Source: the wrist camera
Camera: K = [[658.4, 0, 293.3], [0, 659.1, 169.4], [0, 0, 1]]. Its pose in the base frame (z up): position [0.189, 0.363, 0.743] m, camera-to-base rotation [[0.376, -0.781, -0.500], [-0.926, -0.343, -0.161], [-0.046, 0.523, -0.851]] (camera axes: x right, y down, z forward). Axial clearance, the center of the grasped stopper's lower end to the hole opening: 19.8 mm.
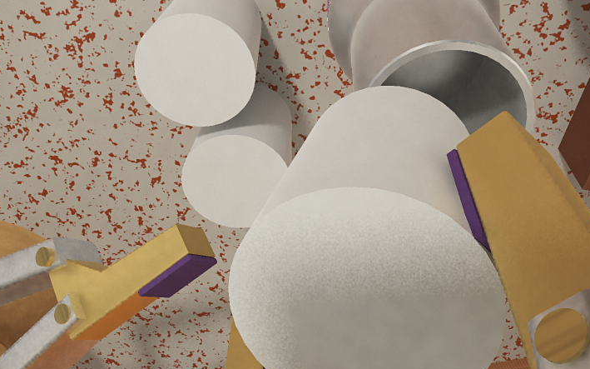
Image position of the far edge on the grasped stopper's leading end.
[405, 239]
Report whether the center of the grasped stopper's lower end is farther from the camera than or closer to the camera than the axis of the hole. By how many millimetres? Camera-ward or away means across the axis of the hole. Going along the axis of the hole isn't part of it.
closer, 6 mm
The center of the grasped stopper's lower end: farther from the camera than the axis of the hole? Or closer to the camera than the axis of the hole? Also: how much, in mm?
closer, 6 mm
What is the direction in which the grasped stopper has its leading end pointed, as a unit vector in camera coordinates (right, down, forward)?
[0.21, -0.43, 0.88]
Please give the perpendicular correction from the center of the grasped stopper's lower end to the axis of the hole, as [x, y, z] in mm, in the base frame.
[3.0, -12.6, 0.0]
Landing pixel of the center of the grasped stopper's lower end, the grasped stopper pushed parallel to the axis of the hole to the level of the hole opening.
[380, 114]
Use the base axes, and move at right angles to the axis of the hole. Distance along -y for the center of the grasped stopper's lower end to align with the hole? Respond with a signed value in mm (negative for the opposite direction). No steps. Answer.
+13
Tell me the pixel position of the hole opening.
[445, 124]
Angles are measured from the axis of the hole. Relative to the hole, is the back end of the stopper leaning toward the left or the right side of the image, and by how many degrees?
Toward the left side, 7.4 degrees
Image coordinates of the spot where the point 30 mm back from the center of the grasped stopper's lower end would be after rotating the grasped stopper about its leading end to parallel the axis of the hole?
[406, 284]
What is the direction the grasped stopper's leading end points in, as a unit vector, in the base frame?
[-0.03, -0.19, -0.98]
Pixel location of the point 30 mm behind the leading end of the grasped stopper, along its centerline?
[370, 264]
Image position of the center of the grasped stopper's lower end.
[388, 166]
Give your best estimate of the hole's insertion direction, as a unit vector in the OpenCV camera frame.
[0.05, -0.52, 0.85]
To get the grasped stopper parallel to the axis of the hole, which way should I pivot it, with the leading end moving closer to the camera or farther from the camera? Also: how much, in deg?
closer, 8.0 deg
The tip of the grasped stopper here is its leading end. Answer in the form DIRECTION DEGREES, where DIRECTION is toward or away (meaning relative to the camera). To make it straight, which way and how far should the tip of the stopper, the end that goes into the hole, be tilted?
toward 8.0
